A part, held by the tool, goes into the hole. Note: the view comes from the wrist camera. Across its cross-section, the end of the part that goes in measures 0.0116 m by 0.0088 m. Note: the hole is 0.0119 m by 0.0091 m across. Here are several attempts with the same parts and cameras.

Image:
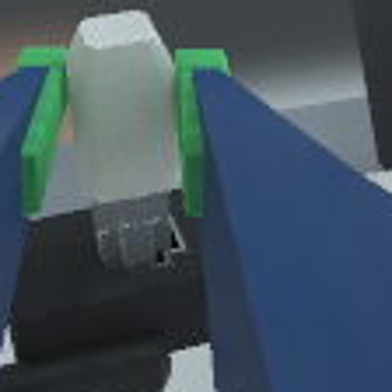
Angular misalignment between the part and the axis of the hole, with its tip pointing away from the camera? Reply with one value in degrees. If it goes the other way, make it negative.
-1
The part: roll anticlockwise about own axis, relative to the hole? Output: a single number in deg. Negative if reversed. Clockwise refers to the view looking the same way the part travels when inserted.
-3
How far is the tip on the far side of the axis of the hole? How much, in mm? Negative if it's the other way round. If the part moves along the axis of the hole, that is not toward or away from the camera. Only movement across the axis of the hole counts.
-0.8
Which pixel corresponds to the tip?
(132, 242)
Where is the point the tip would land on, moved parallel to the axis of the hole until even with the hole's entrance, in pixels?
(132, 244)
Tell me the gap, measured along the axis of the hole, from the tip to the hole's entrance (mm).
0.4

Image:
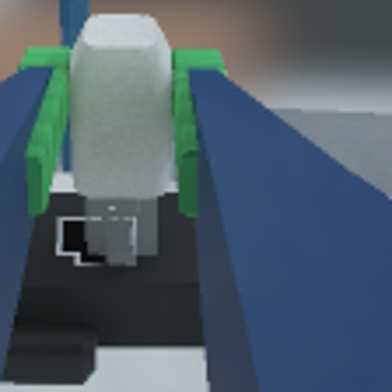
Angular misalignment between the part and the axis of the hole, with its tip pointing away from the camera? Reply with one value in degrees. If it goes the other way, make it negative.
-2
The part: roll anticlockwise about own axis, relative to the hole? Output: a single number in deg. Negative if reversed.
-3
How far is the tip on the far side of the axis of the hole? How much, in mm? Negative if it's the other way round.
-2.9
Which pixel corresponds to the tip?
(122, 241)
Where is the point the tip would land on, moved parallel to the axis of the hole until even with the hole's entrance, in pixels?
(122, 249)
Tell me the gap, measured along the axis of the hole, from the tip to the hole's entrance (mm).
2.0

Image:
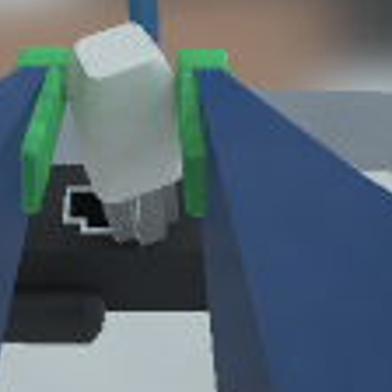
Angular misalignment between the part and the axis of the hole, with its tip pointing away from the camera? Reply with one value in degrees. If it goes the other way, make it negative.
9
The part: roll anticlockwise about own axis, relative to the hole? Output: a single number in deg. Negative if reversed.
21
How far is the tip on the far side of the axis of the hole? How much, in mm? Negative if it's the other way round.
-4.8
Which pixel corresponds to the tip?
(142, 217)
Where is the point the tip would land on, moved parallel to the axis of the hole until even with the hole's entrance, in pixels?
(142, 222)
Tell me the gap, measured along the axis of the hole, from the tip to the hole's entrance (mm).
1.2

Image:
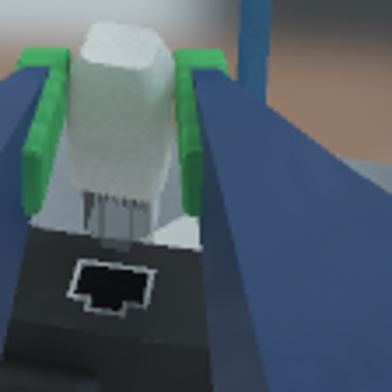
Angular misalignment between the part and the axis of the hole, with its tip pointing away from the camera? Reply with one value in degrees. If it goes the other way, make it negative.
9
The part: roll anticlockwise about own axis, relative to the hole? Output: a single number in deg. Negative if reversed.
-2
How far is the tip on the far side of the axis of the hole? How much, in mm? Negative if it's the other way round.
6.0
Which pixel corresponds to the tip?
(122, 224)
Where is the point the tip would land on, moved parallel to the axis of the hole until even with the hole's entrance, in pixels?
(122, 256)
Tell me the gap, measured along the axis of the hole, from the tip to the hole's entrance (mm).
7.8

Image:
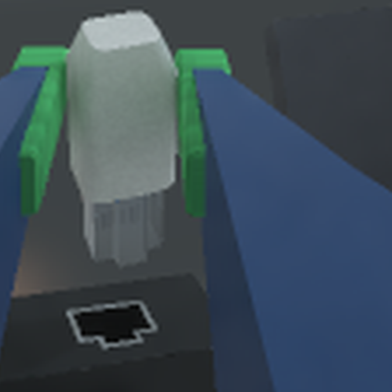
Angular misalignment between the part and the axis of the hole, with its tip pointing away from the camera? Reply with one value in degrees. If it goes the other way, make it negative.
15
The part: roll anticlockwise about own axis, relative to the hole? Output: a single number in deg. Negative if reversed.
0
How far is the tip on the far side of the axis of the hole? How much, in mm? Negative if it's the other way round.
2.9
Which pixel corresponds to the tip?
(122, 241)
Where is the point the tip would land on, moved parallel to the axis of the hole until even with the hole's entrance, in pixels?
(118, 310)
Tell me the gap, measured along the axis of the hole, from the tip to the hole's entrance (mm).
13.3

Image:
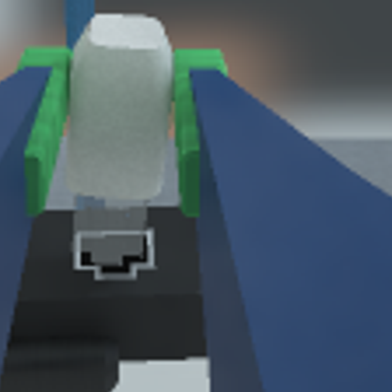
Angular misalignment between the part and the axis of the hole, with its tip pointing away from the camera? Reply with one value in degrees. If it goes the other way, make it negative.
0
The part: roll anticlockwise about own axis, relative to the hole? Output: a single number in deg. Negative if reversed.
-4
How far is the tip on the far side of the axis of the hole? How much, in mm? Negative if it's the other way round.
-3.5
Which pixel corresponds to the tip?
(107, 240)
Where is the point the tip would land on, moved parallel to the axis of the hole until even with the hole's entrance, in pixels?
(108, 265)
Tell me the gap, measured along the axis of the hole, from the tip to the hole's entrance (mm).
5.8

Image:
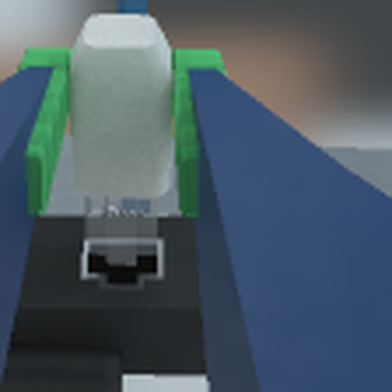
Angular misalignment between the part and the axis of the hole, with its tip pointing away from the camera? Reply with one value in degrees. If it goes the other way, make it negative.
0
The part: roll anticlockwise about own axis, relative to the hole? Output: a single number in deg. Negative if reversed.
0
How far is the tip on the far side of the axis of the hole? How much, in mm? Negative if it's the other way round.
0.0
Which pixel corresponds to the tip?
(122, 241)
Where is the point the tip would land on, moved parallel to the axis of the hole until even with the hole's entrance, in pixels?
(122, 258)
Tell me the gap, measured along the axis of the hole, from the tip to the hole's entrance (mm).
4.0

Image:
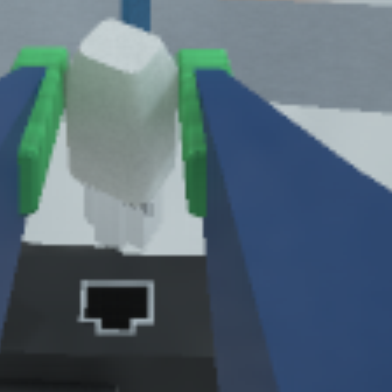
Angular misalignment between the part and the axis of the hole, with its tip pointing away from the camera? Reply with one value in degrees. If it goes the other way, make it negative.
0
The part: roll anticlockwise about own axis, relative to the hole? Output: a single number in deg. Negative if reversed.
-29
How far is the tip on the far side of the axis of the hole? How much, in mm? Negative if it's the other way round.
1.0
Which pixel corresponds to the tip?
(123, 223)
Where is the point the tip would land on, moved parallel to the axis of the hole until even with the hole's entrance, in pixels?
(124, 297)
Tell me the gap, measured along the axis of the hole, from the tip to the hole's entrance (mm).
22.4
